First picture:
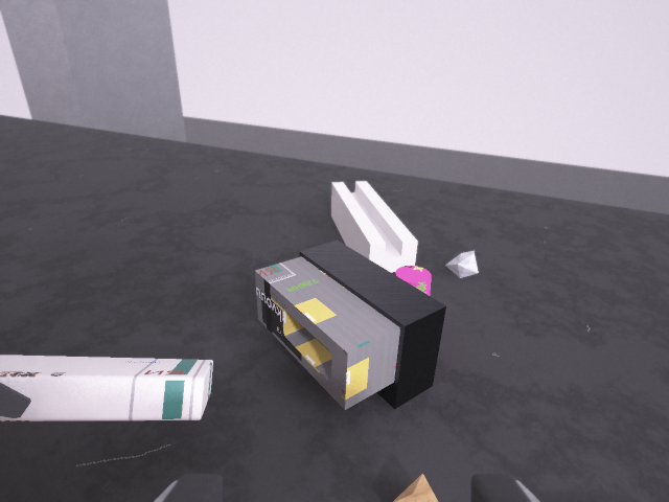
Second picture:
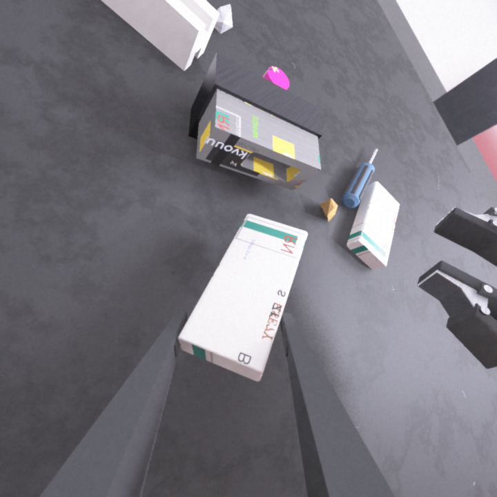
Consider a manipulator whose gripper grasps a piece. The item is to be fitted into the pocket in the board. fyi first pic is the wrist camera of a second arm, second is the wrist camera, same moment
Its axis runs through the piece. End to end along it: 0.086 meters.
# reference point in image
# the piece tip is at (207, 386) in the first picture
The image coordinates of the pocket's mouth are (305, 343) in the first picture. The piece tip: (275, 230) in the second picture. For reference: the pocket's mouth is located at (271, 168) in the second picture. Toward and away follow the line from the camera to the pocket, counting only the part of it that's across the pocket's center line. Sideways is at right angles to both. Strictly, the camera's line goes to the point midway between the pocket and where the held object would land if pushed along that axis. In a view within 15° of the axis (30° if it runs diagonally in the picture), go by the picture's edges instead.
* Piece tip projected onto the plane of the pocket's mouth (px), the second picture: (273, 168)
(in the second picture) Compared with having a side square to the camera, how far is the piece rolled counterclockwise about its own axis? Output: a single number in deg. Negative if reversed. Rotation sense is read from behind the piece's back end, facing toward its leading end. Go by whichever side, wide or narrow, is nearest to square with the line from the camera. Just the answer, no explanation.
8
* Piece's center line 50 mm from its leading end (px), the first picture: (67, 385)
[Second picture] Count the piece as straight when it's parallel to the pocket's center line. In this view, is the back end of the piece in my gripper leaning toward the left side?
Yes
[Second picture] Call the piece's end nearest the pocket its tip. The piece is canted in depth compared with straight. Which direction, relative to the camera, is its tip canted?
Away from the camera
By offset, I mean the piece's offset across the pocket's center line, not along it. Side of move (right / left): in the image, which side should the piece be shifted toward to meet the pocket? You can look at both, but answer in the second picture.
Left
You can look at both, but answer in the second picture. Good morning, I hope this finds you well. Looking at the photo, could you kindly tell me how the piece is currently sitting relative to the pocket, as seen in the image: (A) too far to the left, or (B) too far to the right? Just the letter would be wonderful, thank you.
B
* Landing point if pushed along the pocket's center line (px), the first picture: (306, 343)
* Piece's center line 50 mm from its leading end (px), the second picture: (247, 293)
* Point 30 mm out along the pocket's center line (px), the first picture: (245, 369)
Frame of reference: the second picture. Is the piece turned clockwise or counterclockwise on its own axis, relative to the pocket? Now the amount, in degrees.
Counterclockwise, 29°
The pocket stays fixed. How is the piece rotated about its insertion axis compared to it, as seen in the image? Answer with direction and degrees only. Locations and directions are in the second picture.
counterclockwise 29 degrees
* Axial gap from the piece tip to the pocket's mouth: 47 mm
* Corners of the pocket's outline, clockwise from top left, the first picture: (282, 307), (331, 353), (331, 383), (283, 335)
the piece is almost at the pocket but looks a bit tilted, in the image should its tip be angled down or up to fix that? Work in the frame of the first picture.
its tip should be angled up.
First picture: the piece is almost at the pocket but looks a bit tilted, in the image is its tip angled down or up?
its tip is angled down.
